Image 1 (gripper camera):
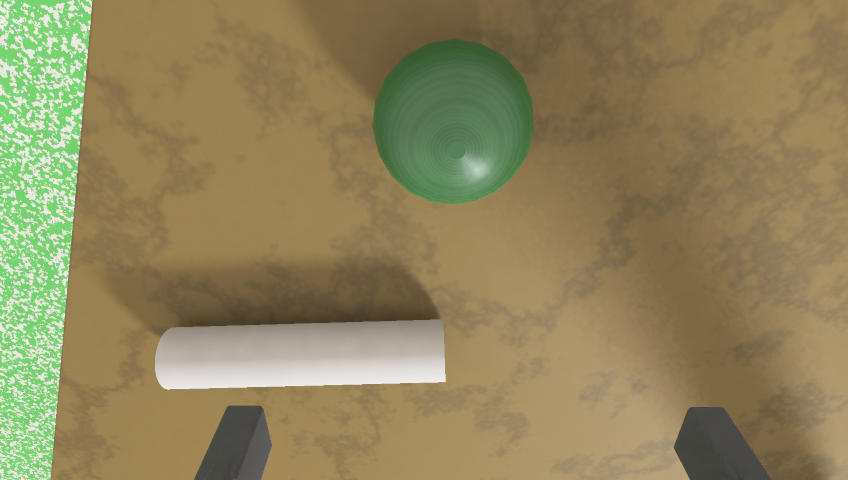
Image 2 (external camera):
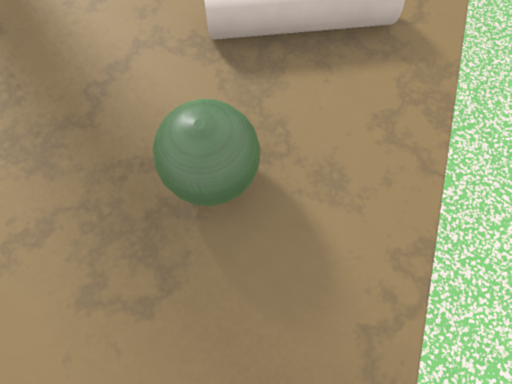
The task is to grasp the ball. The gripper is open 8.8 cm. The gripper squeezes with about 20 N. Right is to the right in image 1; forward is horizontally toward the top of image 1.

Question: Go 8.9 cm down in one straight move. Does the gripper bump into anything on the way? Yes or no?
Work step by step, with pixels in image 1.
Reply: Path of the gripper's tip: [473, 426] to [453, 230]
Height above the table: 14.8 cm to 5.9 cm
Nothing is in the way.
Answer: No
